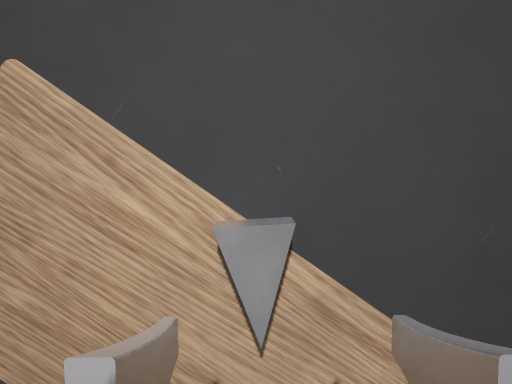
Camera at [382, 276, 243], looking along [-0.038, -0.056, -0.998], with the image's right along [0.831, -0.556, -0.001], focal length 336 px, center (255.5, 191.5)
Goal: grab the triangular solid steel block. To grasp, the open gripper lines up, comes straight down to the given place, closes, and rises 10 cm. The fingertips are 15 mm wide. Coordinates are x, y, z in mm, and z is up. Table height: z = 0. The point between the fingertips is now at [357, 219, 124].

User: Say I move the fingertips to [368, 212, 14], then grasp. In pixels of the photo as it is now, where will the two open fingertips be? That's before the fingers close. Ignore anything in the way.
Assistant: [234, 258] and [347, 257]

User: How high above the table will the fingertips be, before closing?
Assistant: 14 mm

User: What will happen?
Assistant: A finger hits the triangular solid steel block on the way in.

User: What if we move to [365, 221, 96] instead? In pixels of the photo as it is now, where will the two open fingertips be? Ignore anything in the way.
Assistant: [204, 292] and [379, 291]

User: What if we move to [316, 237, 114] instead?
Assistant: [72, 345] and [269, 343]

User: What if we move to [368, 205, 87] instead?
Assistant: [232, 311] and [396, 310]

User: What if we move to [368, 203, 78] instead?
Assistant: [236, 305] and [391, 304]

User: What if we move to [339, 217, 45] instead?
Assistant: [184, 290] and [314, 289]

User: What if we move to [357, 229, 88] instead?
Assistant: [184, 282] and [350, 281]

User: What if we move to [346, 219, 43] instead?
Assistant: [193, 280] and [322, 279]

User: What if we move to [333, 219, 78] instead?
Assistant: [159, 317] and [314, 316]
